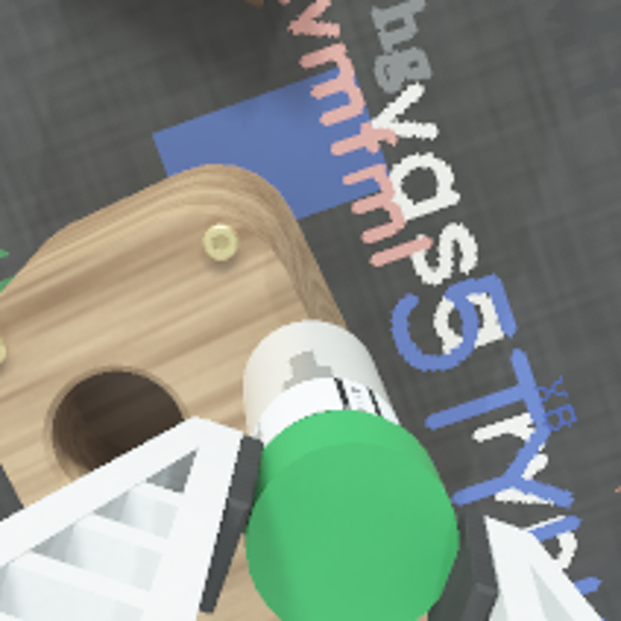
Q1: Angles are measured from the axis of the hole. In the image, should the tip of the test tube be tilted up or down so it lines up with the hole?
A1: down
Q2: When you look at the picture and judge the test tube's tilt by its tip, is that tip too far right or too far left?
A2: The tip is too far left.
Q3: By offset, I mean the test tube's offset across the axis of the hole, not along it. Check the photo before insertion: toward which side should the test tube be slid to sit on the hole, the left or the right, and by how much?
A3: The left, 24 mm
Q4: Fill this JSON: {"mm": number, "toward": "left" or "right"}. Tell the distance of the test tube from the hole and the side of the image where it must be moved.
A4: {"mm": 24, "toward": "left"}
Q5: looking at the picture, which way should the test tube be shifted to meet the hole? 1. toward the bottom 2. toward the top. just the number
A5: 1
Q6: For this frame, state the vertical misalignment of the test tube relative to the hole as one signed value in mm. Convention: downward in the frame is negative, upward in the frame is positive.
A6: +8 mm
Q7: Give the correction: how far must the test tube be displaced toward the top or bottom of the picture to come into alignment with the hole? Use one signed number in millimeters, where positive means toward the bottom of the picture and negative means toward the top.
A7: +8 mm
